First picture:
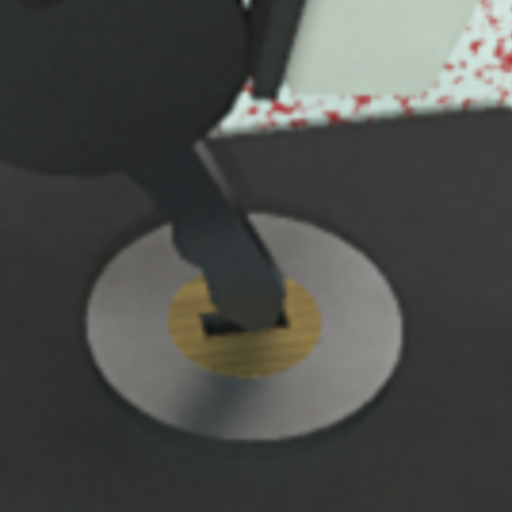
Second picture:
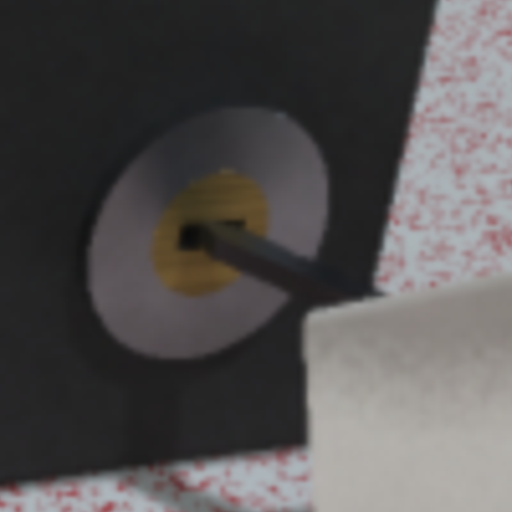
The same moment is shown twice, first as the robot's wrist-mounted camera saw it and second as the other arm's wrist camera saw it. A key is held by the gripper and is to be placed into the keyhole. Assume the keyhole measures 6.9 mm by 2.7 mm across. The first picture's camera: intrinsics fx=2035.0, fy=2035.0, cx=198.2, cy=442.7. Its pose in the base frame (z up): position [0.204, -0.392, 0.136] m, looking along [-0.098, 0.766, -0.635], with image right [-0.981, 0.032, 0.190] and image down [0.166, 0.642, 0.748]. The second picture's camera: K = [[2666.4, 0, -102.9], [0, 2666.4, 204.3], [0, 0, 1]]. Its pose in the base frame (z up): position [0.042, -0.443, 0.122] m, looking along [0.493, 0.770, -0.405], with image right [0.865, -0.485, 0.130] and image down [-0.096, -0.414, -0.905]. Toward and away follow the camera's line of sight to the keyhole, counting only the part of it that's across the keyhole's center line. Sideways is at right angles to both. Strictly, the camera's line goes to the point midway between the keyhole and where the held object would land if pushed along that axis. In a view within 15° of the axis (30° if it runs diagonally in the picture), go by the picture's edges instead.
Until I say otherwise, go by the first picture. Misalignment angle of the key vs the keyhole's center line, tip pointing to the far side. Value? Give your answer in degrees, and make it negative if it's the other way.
6
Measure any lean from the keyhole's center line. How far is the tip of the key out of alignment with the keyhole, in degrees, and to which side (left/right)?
25 degrees, right
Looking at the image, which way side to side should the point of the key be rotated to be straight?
Left
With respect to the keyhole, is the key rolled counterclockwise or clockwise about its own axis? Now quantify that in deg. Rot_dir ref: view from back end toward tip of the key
clockwise, 9 degrees
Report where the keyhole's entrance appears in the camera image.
(244, 320)
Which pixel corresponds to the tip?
(262, 320)
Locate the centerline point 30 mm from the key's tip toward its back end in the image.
(95, 60)
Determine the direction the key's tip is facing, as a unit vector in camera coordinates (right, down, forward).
[0.40, 0.55, 0.73]
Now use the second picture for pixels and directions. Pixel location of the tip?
(203, 231)
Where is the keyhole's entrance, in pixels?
(210, 234)
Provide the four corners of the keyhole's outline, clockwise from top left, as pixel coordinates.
(180, 224), (245, 218), (240, 245), (175, 251)
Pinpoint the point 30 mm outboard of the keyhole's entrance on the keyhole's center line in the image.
(407, 394)
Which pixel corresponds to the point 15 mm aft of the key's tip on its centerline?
(348, 295)
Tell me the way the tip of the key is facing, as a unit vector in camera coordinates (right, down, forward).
[-0.77, -0.36, 0.52]
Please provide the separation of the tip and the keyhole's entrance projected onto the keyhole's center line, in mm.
0.6 mm
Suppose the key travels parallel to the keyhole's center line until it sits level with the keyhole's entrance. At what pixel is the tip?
(199, 228)
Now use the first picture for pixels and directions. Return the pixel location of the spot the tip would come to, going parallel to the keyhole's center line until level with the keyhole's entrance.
(262, 325)
